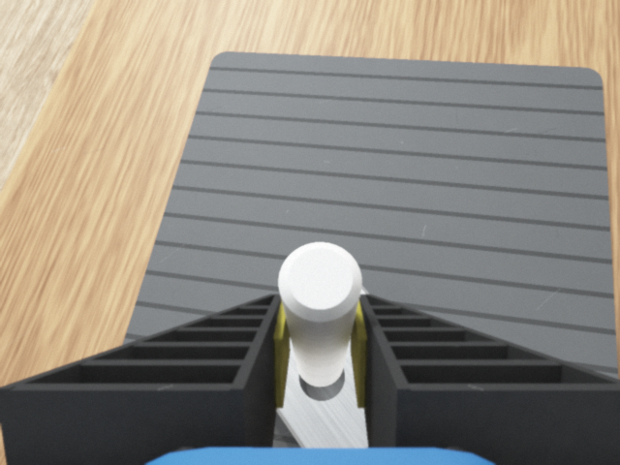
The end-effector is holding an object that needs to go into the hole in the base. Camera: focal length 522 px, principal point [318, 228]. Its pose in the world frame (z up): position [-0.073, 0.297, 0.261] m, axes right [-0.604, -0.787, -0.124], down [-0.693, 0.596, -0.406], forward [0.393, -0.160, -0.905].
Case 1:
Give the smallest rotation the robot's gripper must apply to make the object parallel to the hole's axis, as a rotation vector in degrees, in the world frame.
[-6, 4, 0]
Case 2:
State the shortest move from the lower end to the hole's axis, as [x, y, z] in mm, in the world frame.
[3.3, 2.6, 0.0]
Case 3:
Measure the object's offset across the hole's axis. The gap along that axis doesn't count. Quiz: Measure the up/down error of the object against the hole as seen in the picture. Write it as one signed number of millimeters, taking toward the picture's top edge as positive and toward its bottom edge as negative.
-1 mm
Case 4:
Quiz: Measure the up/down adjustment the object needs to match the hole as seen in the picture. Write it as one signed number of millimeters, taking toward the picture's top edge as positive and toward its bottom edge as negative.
+1 mm
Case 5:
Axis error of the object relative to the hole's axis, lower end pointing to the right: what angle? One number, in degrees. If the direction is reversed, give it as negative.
-7
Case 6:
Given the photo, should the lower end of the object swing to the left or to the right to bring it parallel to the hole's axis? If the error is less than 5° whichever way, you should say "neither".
Right
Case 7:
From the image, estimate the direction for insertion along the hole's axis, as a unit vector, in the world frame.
[0.00, 0.00, -1.00]
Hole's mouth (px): [321, 376]
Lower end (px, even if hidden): [320, 363]
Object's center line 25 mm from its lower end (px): [320, 349]
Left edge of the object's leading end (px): [302, 363]
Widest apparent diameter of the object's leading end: 36 px
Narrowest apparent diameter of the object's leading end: 35 px
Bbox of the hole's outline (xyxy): [298, 353, 345, 401]
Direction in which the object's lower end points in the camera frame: [0.00, 0.41, 0.91]
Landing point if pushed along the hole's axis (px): [331, 379]
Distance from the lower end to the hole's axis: 4 mm
